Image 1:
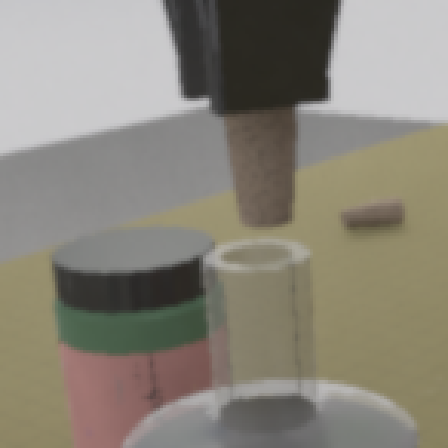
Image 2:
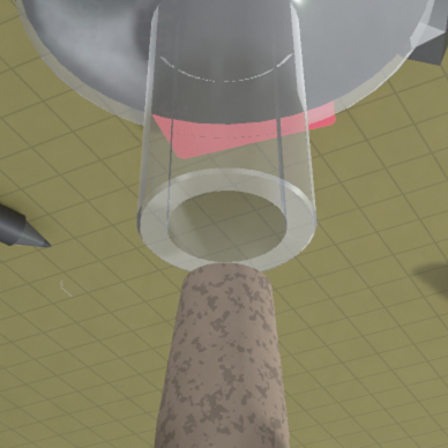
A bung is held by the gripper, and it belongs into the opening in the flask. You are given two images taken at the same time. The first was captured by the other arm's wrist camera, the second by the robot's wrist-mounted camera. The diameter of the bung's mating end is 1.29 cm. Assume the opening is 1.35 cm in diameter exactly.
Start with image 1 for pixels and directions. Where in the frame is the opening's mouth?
(255, 254)

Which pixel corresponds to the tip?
(266, 220)

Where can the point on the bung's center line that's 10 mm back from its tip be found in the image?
(263, 167)

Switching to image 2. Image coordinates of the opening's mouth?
(226, 227)

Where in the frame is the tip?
(226, 288)

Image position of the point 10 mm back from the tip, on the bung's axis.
(224, 374)

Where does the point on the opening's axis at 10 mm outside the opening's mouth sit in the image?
(227, 307)

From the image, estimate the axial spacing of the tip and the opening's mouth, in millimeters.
6

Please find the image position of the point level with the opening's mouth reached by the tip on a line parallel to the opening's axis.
(226, 241)

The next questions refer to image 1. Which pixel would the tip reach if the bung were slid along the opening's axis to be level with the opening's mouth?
(268, 252)

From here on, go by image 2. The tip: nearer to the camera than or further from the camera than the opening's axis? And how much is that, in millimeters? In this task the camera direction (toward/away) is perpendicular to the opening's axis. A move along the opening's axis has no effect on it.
3 mm further

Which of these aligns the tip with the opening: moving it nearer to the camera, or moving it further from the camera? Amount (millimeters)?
3 mm nearer

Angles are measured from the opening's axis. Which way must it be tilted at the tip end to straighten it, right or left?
left
